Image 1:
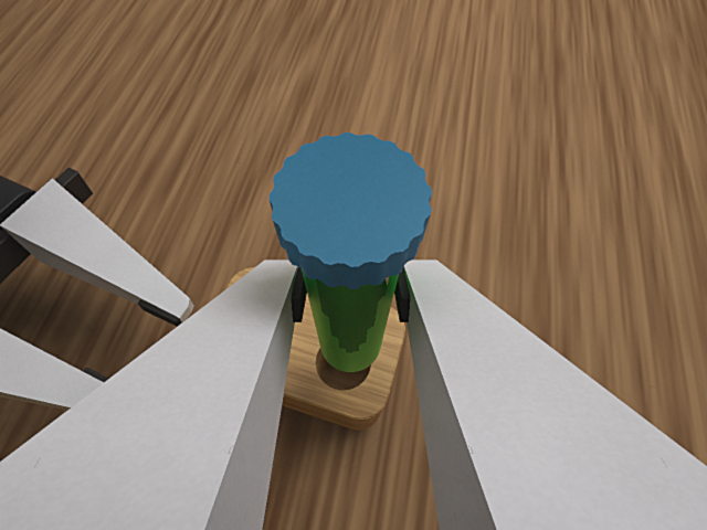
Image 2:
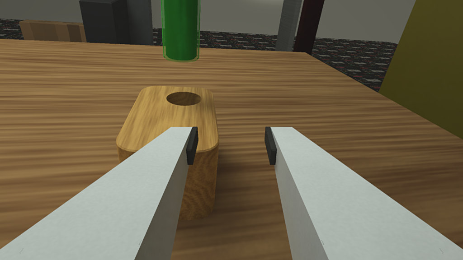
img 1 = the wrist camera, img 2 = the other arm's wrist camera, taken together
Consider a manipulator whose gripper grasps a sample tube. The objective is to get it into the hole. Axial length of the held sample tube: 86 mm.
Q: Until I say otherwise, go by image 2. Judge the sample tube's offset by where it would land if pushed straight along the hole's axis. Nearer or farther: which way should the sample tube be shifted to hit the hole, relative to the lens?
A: Nearer
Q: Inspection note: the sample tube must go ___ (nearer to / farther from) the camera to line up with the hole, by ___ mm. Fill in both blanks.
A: Nearer to, 2.6 mm
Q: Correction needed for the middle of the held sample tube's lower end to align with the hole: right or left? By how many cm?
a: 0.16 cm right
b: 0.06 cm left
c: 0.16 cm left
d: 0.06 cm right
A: a
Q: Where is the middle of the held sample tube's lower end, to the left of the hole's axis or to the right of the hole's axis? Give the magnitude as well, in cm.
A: left, 0.16 cm
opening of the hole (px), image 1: (343, 361)
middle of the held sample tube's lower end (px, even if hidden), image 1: (350, 342)
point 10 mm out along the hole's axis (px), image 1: (343, 355)
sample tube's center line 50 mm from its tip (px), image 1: (350, 284)
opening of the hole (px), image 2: (184, 98)
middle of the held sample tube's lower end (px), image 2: (181, 58)
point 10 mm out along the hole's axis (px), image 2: (184, 83)
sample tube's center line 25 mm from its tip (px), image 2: (181, 13)
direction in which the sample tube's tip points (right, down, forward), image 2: [-0.09, 0.86, 0.50]
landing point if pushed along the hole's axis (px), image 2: (181, 96)
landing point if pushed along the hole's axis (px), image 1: (350, 359)
